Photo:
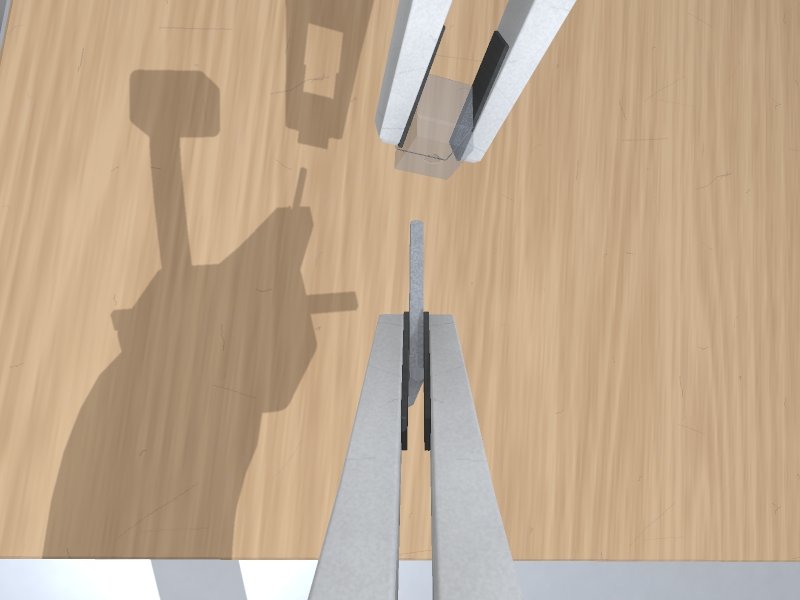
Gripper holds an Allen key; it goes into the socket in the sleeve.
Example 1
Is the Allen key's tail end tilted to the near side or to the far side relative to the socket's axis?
Near side
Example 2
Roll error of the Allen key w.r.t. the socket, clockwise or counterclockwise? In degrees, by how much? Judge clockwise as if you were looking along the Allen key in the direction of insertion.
Can't tell exactly from this view: somewhere between 6 degrees counterclockwise and 37 degrees counterclockwise. I'd look again from closer, or from another side.
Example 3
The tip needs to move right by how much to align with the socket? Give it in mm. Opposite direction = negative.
4.8
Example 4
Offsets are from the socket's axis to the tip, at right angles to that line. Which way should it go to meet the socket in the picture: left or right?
Right
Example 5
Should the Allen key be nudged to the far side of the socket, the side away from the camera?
No
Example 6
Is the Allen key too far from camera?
Yes
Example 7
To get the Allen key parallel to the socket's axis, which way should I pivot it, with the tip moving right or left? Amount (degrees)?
Right, 1 degree
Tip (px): (416, 223)
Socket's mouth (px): (433, 159)
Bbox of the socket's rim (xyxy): [425, 155, 440, 163]
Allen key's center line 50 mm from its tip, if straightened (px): (414, 391)
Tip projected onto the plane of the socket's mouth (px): (417, 164)
